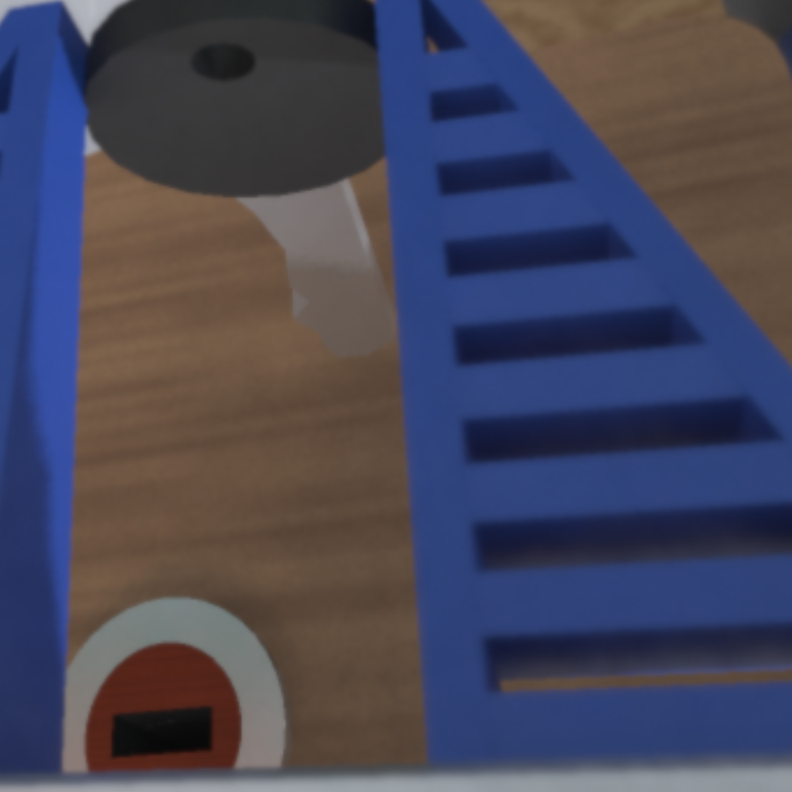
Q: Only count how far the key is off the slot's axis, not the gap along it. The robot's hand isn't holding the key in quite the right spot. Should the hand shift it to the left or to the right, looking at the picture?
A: It should shift it to the left.
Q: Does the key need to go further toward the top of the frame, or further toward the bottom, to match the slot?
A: Further toward the bottom
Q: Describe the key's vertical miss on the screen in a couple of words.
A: Too far up
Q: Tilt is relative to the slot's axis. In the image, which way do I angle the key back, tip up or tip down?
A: Tip down
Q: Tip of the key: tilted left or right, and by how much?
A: Left by 7°
